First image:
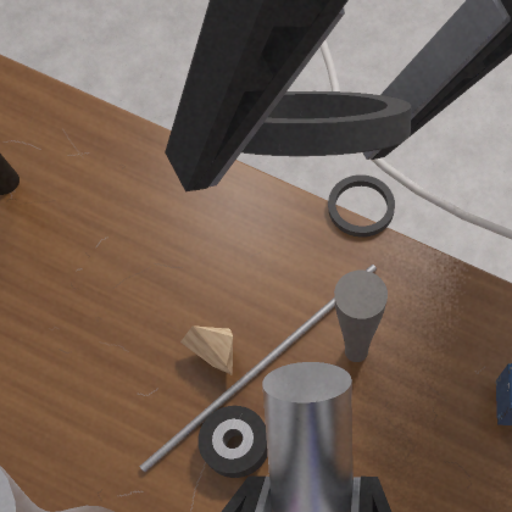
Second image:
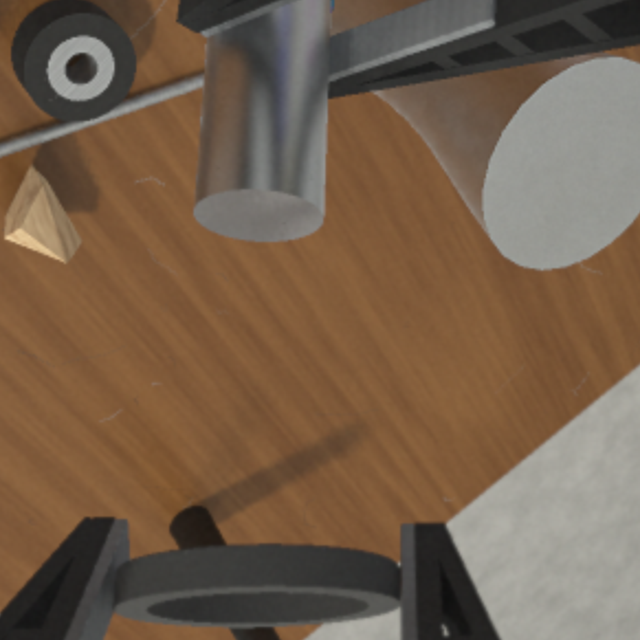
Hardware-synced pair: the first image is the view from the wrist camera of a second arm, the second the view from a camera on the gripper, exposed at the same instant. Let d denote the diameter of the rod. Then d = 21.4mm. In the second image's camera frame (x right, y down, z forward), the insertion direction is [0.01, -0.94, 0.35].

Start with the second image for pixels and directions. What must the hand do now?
Swing the held collar's tail end 2.4° left and 2.4° away from the camera, pivoting on its leading end. Move the held collar 8 mm away from the camera. Then guide it straight on.

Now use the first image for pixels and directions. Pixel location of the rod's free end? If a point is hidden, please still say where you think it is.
(307, 381)

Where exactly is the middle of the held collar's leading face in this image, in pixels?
(307, 134)

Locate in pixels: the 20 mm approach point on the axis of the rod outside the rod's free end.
(303, 303)

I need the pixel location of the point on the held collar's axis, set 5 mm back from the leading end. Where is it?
(306, 107)

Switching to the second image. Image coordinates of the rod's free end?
(259, 216)

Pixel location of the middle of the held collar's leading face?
(259, 570)

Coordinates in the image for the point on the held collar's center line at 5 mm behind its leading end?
(259, 605)

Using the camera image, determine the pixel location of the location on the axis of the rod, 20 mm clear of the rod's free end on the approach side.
(252, 332)

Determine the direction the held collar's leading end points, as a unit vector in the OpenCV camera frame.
[-0.03, -0.92, 0.38]

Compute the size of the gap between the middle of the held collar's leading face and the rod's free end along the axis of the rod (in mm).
58

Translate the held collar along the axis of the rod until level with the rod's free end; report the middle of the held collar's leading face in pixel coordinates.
(277, 198)

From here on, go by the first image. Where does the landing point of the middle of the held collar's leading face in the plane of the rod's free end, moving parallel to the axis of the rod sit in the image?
(317, 396)
